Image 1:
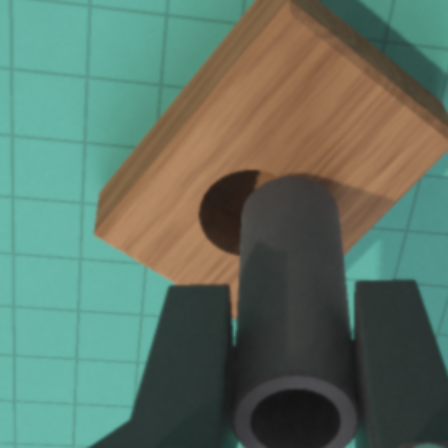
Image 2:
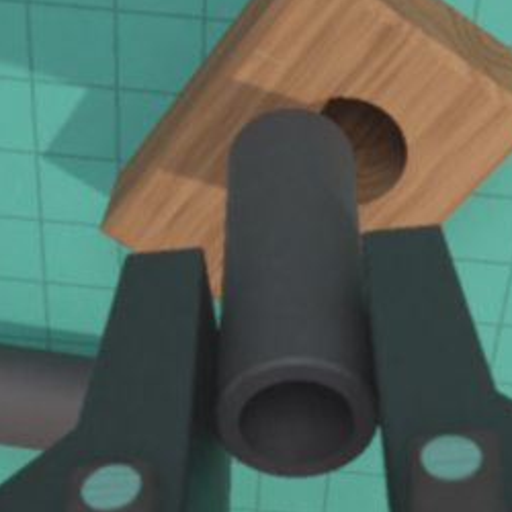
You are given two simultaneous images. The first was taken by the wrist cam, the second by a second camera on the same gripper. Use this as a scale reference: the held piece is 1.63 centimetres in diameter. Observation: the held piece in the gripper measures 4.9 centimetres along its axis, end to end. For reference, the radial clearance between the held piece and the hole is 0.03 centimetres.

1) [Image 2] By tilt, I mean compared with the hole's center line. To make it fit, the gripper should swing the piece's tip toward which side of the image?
Right
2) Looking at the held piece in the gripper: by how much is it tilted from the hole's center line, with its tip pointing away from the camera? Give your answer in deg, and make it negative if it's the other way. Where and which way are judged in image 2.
0.8
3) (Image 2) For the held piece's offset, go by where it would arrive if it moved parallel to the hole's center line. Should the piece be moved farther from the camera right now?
No
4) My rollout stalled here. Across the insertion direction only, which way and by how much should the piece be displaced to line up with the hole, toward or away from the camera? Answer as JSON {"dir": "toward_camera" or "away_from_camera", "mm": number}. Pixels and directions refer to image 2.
{"dir": "toward_camera", "mm": 1}
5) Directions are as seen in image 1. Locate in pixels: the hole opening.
(249, 214)
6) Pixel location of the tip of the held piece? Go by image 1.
(290, 219)
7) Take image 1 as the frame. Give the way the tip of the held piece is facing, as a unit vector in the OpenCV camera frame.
[-0.02, -0.58, 0.81]
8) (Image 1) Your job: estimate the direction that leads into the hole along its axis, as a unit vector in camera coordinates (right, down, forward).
[-0.10, -0.58, 0.81]
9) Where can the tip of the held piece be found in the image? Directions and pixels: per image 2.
(290, 162)
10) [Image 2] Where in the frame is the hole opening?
(342, 153)
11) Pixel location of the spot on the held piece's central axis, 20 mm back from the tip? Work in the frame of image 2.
(292, 253)
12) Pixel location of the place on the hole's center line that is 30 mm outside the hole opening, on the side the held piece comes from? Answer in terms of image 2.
(333, 295)
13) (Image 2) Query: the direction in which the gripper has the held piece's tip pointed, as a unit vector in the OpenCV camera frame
[-0.02, -0.58, 0.81]
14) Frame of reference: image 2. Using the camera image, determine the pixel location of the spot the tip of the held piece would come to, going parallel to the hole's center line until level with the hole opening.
(291, 154)
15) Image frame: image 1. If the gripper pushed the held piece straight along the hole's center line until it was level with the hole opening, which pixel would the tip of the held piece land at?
(289, 213)
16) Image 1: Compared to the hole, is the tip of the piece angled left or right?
Right.
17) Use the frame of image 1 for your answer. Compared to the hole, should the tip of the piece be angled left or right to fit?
Left.
